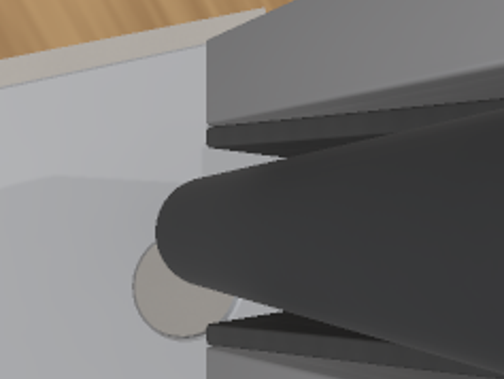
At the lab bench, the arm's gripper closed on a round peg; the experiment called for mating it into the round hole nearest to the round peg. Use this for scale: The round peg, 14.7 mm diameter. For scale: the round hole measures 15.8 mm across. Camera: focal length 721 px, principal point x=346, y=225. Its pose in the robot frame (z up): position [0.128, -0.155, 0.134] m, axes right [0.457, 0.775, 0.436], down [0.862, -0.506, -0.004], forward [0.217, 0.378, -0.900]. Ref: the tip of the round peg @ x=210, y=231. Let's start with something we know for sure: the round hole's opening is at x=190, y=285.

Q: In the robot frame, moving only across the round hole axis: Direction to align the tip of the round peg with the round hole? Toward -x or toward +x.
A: +x
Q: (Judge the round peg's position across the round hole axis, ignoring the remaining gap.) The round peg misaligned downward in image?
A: No
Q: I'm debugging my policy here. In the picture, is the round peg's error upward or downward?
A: Upward
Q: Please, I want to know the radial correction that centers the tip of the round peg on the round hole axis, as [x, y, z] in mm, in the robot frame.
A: [6.9, -3.9, 0.0]
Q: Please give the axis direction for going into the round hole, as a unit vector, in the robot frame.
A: [0.00, 0.00, -1.00]
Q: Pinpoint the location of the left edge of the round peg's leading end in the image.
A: x=155, y=232
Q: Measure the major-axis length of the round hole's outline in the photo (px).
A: 108 px
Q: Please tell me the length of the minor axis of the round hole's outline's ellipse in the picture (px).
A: 104 px
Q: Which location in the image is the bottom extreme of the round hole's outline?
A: x=190, y=338
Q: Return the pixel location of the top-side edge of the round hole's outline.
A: x=190, y=232
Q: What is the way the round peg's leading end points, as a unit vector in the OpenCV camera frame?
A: [-0.44, 0.00, 0.90]
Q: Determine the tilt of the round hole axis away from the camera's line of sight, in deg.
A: 14°
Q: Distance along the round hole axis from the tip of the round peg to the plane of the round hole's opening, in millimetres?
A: Can't tell exactly from nearly end-on: about 8 to 20 mm. A look from the side would settle it.
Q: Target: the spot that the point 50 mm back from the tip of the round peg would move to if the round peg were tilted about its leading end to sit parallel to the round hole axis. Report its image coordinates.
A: x=398, y=234
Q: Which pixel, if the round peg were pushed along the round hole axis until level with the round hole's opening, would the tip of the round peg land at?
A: x=189, y=231
